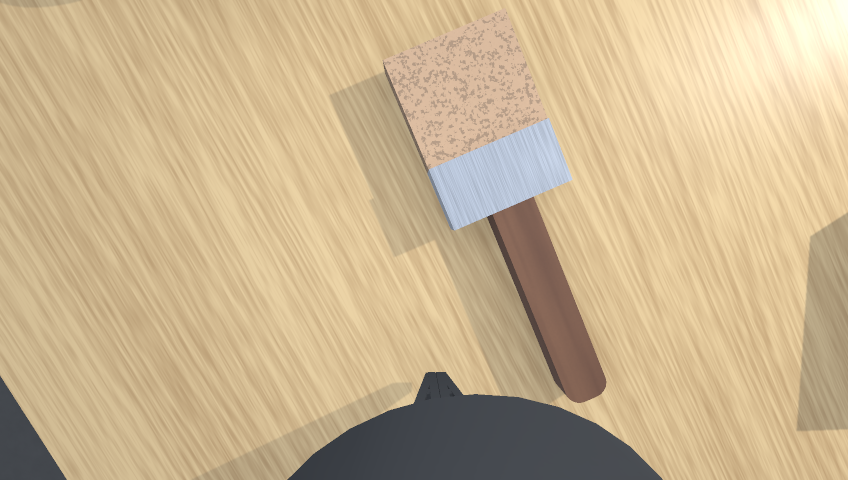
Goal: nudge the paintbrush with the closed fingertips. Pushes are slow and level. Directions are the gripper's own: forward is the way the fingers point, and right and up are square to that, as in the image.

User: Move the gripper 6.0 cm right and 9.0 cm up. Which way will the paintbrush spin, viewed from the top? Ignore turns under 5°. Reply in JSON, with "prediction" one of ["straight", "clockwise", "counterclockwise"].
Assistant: {"prediction": "counterclockwise"}

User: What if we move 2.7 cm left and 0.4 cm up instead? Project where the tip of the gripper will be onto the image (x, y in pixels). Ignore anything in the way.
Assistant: (370, 367)

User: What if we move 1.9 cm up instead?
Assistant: (436, 333)
